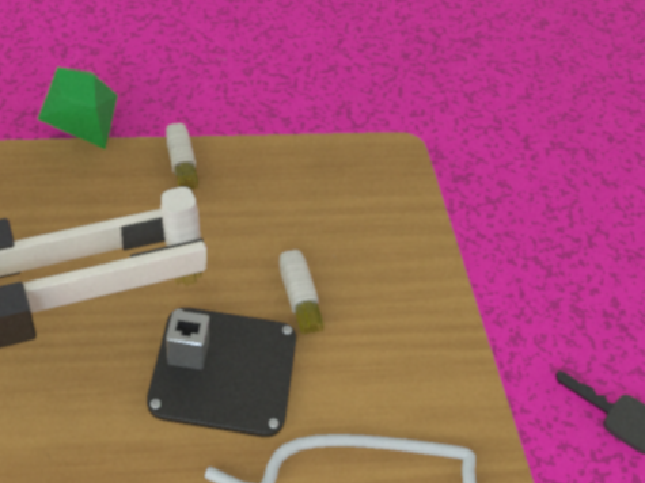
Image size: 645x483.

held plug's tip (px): [187, 275]
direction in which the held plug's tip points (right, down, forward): [0.03, 0.63, 0.78]
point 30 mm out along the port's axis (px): [187, 290]
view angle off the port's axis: 34°
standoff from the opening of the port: 40.6 mm
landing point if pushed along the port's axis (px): [188, 327]
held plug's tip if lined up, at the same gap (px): [187, 275]

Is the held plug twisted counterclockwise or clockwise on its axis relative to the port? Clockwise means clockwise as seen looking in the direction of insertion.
counterclockwise

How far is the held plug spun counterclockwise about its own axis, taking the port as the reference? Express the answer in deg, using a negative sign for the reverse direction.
29

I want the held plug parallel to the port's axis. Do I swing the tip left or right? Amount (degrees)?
left, 3°

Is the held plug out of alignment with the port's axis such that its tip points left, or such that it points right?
right

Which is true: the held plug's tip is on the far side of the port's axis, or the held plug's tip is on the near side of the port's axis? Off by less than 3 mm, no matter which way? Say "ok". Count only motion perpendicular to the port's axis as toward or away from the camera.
ok
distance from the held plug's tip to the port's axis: 0.1 mm
